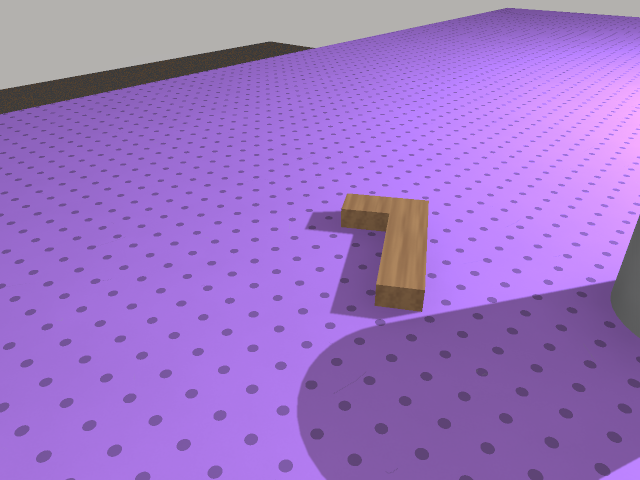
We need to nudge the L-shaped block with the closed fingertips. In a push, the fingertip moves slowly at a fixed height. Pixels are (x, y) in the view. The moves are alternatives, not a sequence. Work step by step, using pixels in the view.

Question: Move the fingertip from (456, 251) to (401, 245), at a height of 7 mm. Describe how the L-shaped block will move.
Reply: Center of mass: (395, 237)
Looking along the push, its line passes 9 mm left of the center of mass.
Pushing on the left turns it clockwise.
Answer: It slides, and turns clockwise by about 10° (seen from above).

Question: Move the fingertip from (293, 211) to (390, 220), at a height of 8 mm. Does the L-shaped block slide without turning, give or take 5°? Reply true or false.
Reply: Center of mass: (395, 237)
Looking along the push, its line passes 18 mm left of the center of mass.
Pushing on the left turns it clockwise.
Answer: false

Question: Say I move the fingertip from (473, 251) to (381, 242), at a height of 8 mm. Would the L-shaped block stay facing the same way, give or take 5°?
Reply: Center of mass: (395, 237)
Looking along the push, its line passes 9 mm left of the center of mass.
Pushing on the left turns it clockwise.
Answer: No.

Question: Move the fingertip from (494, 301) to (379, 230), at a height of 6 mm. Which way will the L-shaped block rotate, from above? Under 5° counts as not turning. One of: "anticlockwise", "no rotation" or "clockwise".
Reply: Center of mass: (395, 237)
Looking along the push, its line passes 1 mm left of the center of mass.
The fingertip meets that side 44° from head-on, so it slides along it, and the force ends up left of the center of mass.
That turns it clockwise.
Answer: clockwise
